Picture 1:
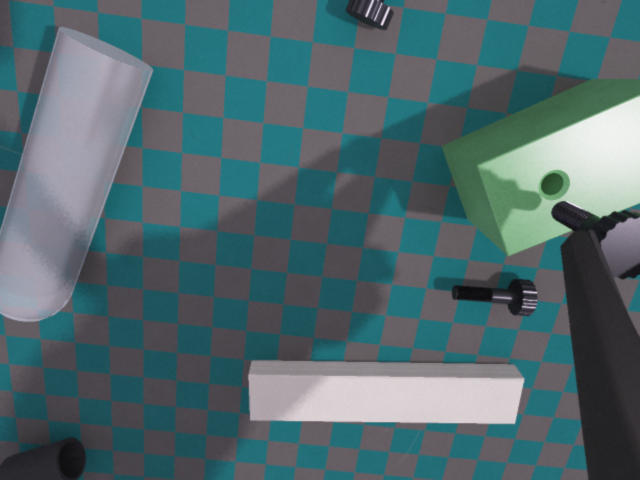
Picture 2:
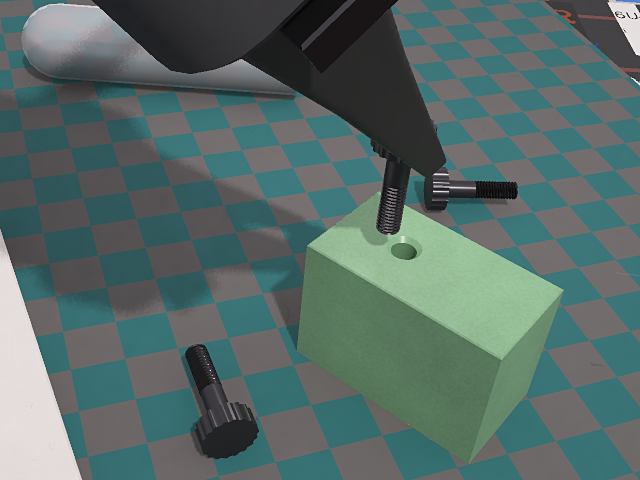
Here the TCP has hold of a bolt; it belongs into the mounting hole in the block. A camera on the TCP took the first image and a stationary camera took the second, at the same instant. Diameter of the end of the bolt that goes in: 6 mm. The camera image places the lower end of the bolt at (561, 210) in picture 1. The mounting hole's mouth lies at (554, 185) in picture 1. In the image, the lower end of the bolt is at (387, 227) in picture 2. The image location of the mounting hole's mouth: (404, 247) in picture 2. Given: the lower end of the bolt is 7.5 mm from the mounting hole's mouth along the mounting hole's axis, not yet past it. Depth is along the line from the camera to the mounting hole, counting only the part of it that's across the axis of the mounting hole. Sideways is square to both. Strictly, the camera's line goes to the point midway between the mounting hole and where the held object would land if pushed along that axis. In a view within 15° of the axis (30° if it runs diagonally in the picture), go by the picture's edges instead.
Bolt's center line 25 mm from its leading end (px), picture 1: (618, 241)
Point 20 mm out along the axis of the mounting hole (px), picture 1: (594, 203)
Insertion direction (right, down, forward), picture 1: [-0.01, -0.34, 0.94]
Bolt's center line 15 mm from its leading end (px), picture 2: (396, 178)
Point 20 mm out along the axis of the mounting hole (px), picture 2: (416, 183)
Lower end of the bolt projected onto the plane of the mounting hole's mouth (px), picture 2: (383, 251)
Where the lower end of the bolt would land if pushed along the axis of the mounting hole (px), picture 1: (548, 203)
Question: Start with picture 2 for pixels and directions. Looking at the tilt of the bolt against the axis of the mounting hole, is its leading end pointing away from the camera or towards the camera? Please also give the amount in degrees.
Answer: 0 deg
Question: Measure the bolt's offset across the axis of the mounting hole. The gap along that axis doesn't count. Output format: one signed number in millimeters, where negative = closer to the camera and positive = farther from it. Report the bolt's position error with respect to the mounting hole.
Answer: -3
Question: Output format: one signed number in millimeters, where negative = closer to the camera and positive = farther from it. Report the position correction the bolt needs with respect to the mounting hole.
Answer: 3
